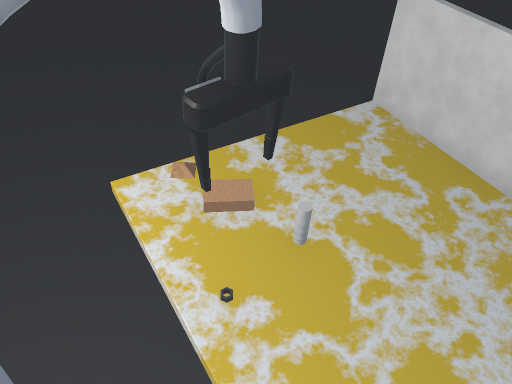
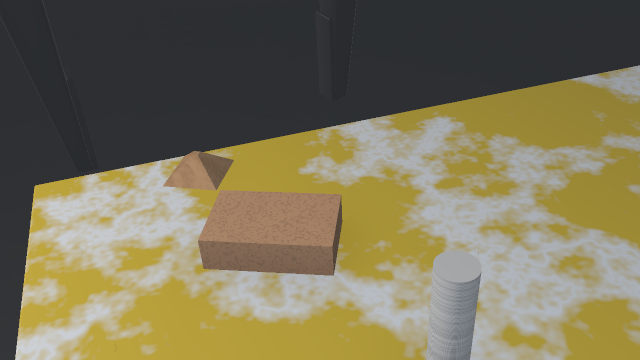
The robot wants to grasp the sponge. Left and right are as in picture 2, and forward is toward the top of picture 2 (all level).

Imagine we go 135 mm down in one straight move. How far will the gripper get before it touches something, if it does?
All the way
